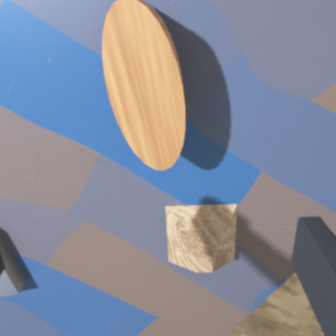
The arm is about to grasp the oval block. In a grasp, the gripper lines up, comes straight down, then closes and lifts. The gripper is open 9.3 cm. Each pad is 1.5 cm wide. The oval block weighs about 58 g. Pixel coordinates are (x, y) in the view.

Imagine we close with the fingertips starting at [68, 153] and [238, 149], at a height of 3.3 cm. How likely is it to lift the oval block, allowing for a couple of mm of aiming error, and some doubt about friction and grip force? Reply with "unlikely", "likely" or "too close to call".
likely
